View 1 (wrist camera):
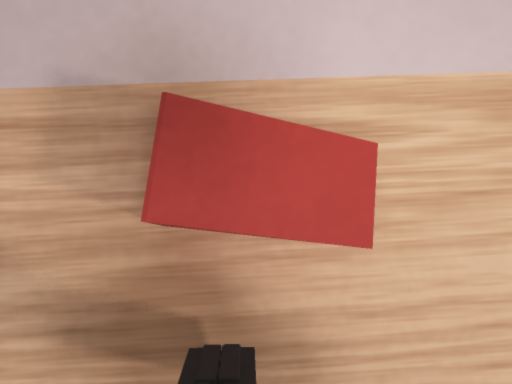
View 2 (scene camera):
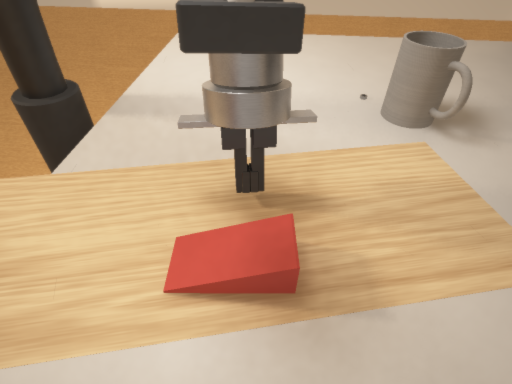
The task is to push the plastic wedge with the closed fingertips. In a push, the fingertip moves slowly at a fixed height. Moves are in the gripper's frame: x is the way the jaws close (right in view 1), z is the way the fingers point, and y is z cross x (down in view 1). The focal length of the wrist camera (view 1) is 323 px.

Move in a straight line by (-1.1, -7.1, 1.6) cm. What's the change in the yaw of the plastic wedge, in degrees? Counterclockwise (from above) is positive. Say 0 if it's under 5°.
-18
